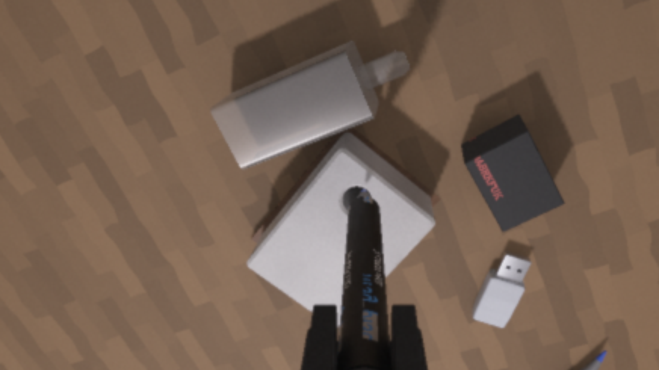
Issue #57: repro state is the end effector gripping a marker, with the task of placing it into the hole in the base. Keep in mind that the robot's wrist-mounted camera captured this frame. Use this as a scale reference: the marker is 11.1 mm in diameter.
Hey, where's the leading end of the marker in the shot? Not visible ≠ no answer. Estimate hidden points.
(364, 190)

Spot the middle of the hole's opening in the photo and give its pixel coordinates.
(356, 201)

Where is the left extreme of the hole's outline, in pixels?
(342, 199)

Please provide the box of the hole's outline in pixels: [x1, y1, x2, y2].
[342, 187, 371, 215]

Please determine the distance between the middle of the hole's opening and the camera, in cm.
22.4 cm

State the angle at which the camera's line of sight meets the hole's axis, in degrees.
20

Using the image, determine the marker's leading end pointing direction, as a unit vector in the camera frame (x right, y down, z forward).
[0.00, -0.37, 0.93]

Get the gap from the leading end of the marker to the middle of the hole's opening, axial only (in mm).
3.0

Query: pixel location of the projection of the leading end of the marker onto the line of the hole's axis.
(356, 203)

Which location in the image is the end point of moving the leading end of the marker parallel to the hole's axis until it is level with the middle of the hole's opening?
(364, 187)

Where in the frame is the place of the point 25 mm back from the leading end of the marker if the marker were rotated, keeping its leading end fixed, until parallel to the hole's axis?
(361, 213)

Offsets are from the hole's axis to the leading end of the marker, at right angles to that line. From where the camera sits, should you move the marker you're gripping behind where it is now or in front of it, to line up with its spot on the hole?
Behind

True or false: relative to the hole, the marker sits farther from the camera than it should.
False

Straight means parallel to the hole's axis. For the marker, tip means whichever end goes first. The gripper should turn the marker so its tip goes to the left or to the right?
So the tip goes to the right.

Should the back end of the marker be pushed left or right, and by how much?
Left, 2°
